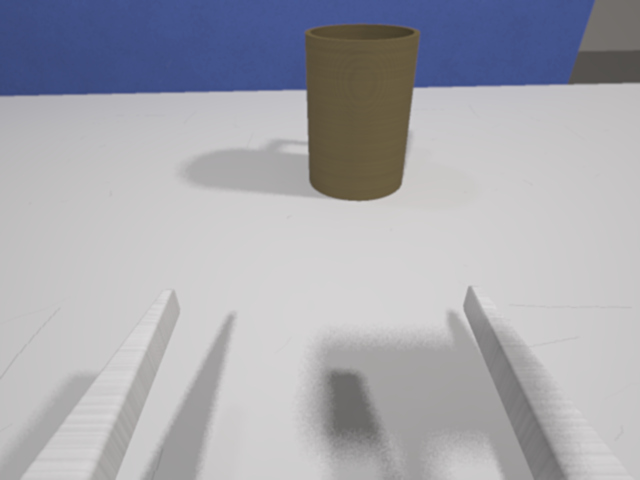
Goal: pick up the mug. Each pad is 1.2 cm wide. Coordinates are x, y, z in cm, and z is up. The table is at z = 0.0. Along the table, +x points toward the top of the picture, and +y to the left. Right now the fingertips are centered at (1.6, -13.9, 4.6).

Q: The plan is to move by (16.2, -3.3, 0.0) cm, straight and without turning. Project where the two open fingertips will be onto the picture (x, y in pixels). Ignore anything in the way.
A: (295, 132) and (443, 130)

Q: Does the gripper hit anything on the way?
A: No
